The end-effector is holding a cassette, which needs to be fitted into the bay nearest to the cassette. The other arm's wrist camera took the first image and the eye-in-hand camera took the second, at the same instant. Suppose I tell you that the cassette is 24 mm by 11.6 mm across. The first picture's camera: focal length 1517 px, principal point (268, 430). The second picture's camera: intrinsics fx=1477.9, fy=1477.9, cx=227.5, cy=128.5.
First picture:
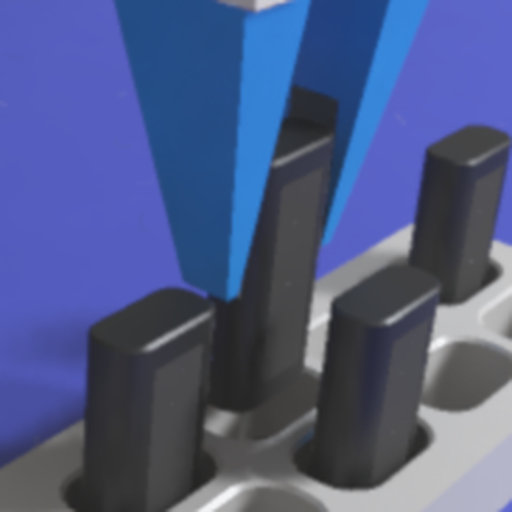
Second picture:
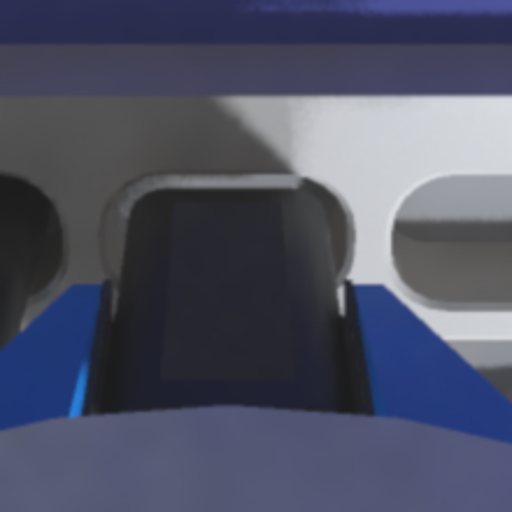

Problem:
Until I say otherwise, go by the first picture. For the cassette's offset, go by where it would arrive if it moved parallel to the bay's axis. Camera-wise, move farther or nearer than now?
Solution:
Nearer
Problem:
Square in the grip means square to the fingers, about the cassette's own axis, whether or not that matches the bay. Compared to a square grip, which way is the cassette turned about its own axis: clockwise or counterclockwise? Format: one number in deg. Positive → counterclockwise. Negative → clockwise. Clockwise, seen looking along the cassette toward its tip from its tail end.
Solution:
0.0
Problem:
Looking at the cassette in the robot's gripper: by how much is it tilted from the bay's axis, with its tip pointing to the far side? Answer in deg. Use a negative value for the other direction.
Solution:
0.0
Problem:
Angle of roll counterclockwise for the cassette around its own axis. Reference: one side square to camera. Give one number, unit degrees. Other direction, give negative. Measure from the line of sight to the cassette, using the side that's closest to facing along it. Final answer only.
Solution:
-32.8
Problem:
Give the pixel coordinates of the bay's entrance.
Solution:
(261, 397)
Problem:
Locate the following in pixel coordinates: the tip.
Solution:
(251, 384)
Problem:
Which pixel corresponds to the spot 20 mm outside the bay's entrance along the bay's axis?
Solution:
(272, 303)
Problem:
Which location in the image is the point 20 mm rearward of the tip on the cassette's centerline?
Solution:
(261, 289)
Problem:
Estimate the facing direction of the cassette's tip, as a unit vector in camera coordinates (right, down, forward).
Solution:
[-0.10, 0.83, 0.55]
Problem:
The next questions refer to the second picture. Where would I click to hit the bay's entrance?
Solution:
(227, 242)
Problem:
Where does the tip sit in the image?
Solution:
(227, 229)
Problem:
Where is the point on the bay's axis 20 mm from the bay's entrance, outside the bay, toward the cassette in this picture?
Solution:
(226, 322)
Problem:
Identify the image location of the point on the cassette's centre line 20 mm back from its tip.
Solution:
(227, 310)
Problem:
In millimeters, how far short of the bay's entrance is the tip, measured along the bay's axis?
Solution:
1.8 mm
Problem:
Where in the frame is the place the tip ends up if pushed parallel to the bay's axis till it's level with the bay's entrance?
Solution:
(227, 223)
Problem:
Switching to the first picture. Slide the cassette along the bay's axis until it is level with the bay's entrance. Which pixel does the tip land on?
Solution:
(251, 392)
